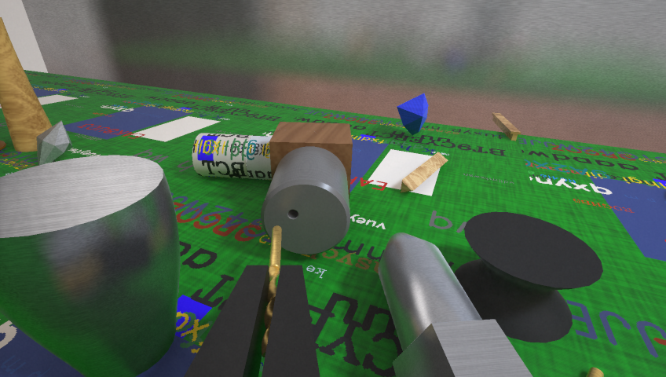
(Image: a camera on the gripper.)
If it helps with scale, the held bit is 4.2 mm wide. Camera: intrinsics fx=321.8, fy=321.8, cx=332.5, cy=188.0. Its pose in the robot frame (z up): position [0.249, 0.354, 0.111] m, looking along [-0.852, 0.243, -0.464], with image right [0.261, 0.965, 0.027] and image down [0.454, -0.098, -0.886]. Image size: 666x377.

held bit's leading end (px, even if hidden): [277, 229]
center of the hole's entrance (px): [292, 214]
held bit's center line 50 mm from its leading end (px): [271, 311]
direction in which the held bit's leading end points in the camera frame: [-0.12, -0.39, 0.91]

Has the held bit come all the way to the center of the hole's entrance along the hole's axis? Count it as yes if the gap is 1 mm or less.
no
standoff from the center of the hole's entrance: 7.7 mm
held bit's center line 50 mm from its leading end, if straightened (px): [252, 321]
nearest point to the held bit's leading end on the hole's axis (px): [291, 223]
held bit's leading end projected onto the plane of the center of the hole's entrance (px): [279, 219]

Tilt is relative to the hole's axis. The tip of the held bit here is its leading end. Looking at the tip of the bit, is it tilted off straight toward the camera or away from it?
Away

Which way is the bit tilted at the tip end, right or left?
Left

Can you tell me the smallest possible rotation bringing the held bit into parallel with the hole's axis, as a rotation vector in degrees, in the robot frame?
[1, 5, -7]

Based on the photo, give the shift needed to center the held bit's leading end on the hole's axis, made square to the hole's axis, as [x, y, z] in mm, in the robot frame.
[1.7, 6.1, 3.2]

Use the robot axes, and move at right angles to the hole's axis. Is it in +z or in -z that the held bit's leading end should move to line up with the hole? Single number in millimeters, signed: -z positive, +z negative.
-3.2

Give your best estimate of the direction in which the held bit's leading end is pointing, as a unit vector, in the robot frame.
[-0.99, 0.14, -0.08]

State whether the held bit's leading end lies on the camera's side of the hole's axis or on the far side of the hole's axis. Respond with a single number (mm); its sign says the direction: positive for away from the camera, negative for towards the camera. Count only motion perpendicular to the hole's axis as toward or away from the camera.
4.6
